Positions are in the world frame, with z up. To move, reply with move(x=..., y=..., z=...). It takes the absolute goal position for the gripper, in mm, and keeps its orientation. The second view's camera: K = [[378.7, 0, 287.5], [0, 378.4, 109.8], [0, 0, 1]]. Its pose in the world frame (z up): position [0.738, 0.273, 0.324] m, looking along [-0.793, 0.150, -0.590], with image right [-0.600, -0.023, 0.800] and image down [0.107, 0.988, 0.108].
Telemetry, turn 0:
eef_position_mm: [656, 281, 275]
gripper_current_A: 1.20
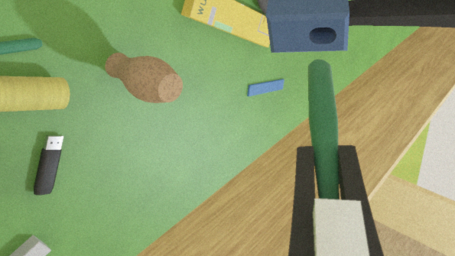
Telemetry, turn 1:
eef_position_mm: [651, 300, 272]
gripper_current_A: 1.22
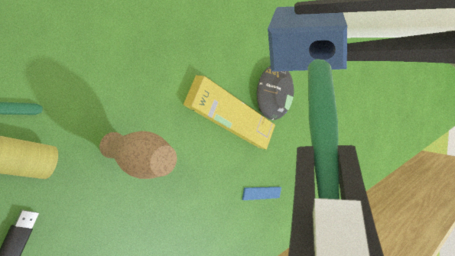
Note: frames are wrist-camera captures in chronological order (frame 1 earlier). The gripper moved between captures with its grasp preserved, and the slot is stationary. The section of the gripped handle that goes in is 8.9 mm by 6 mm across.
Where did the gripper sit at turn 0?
[656, 281, 275]

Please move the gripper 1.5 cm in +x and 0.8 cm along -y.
move(x=666, y=292, z=272)
